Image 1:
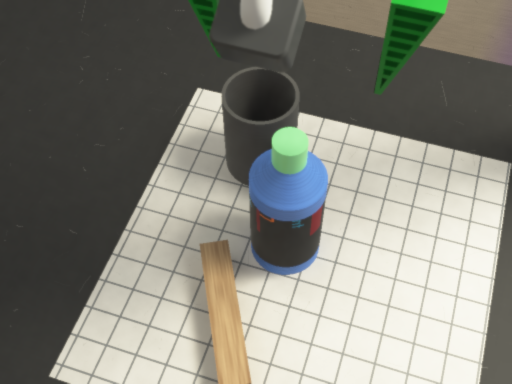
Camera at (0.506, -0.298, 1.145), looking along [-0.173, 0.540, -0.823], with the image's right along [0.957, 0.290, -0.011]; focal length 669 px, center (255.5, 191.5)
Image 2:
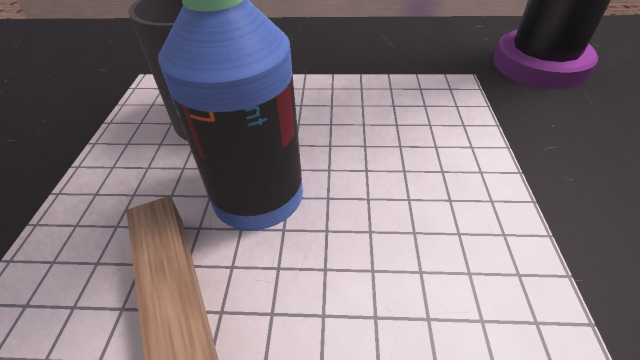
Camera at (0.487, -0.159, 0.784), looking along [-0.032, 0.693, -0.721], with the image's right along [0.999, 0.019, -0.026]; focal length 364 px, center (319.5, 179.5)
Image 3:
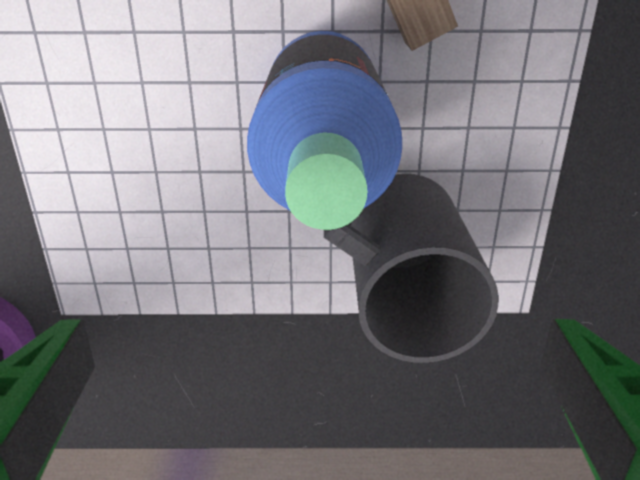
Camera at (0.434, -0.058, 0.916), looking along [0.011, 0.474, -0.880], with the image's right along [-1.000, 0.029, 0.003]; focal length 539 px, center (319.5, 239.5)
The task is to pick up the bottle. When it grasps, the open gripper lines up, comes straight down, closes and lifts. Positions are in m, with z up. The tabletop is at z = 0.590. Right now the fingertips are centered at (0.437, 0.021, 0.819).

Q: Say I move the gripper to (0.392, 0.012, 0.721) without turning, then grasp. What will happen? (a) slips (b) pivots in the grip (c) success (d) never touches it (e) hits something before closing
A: e
